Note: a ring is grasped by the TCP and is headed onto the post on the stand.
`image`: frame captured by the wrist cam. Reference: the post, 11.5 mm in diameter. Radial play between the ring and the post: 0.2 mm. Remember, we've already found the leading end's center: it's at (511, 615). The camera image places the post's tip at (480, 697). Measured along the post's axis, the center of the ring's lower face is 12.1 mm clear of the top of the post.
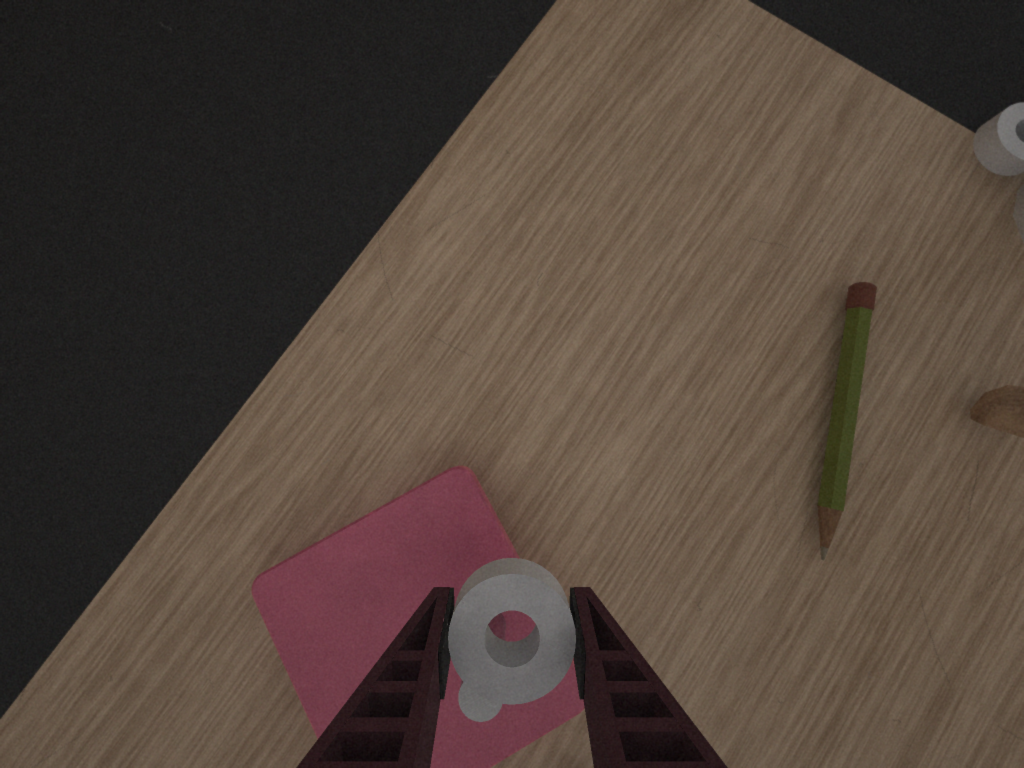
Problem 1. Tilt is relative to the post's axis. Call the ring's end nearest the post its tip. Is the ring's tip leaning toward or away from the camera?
It's leaning toward the camera.
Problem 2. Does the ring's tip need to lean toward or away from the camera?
It needs to lean away from the camera.
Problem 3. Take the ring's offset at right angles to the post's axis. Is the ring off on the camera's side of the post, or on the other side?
the camera's side
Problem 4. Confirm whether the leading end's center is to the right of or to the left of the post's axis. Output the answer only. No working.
right
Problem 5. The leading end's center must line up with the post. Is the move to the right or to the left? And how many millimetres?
6 mm left
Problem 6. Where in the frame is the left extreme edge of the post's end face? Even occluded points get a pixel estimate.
(458, 695)
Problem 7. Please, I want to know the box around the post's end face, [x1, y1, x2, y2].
[458, 673, 503, 721]
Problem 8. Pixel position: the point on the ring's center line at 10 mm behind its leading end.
(512, 636)
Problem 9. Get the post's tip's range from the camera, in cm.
14.8 cm
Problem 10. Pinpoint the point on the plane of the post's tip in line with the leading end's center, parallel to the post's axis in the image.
(511, 600)
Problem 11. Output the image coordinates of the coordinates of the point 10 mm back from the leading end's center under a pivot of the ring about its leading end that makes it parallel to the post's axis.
(511, 631)
